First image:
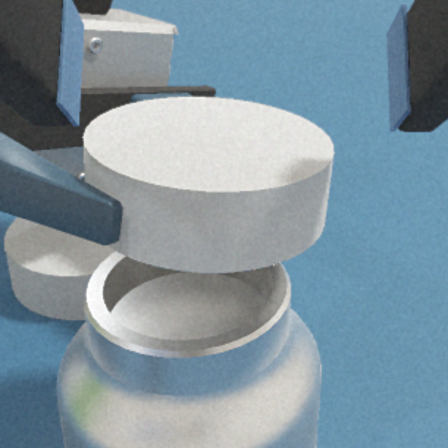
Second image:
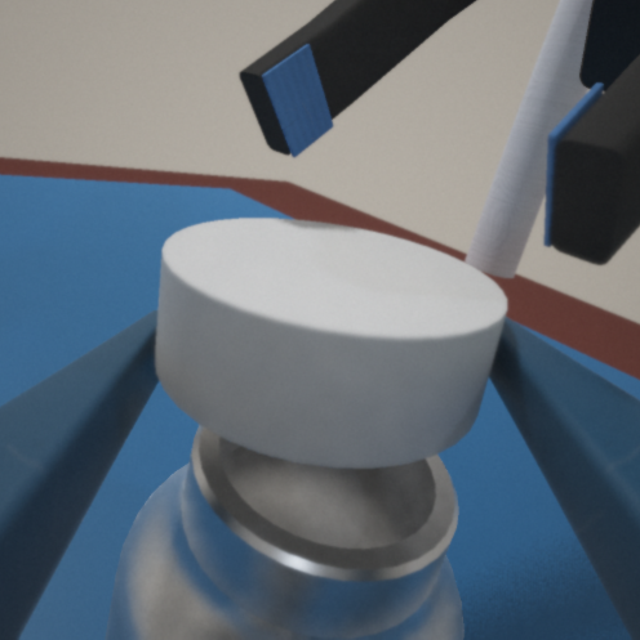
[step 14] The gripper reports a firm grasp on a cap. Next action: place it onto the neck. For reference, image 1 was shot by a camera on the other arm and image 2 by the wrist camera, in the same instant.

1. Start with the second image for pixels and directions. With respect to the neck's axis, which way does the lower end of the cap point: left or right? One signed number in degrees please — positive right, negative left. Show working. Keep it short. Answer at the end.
Lower end at (319, 359)
10 mm back along its center line: (328, 308)
If it were straight, that would be at (333, 309)
The difference has a component of 5.0 px left
At about 5.75 px/mm, that's 5.0 / 5.75 = 0.9 mm
Its top leans asin(0.9 / 10) = 5° that way, so its lower end points right
So: +5
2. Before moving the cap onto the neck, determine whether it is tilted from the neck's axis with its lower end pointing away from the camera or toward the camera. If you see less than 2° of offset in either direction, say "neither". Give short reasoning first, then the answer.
If it were straight, the cap would be seen about 63° from end-on
It's seen about 62° from end-on
Its top leans 63 - 62 = 1° toward the camera, so its lower end points away from the camera
So: neither
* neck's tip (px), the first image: (189, 283)
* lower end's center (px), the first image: (208, 209)
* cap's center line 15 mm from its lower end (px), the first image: (211, 152)
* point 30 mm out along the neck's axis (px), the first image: (184, 176)
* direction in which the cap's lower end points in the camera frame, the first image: [-0.10, 0.90, 0.42]
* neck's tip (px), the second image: (328, 454)
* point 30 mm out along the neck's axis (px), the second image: (370, 312)
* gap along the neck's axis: 18.6 mm
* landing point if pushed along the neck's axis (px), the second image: (296, 445)
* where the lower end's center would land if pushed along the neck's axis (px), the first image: (209, 273)
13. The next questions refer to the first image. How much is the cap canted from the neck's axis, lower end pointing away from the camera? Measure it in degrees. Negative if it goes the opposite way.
-3
